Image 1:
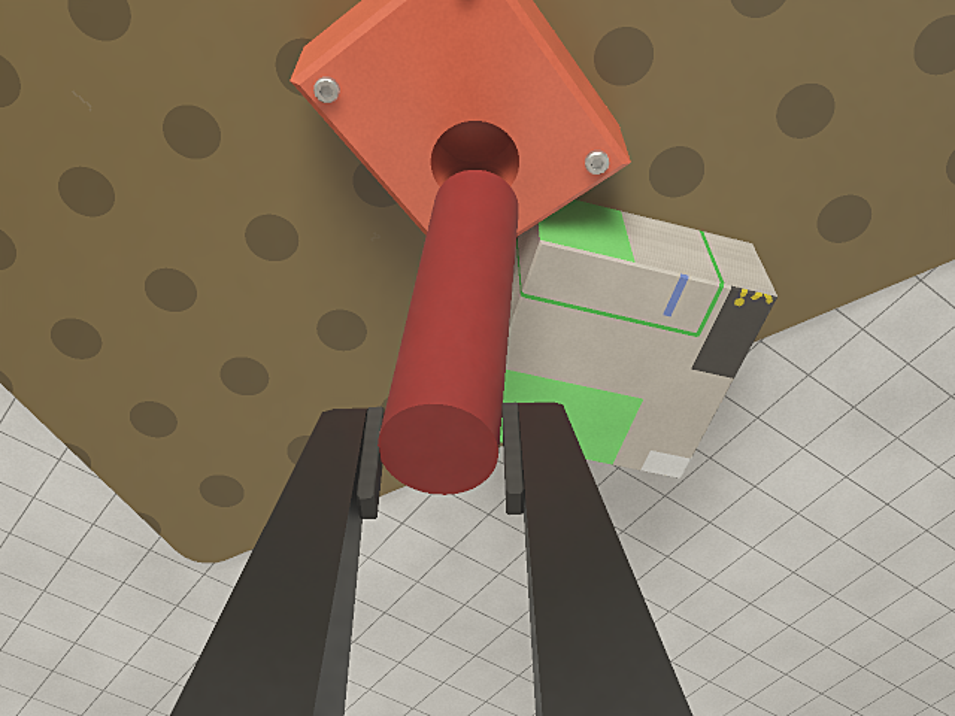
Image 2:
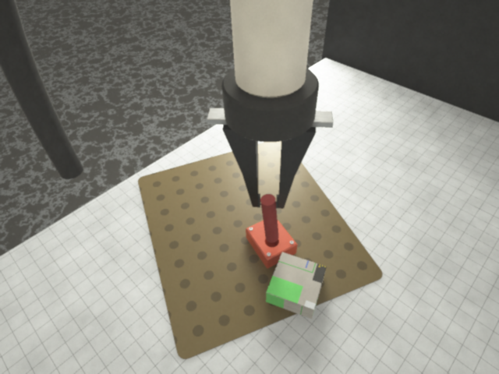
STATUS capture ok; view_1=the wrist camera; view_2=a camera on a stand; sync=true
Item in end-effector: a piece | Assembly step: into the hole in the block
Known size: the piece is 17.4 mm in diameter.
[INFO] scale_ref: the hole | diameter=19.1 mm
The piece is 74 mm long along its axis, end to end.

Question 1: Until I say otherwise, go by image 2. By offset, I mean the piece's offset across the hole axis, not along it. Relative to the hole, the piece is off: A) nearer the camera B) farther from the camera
A
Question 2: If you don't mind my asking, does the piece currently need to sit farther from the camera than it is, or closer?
farther
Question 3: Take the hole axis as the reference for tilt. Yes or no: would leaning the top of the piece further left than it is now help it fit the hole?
no
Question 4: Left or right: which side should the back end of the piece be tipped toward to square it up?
Right
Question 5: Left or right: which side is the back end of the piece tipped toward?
Left
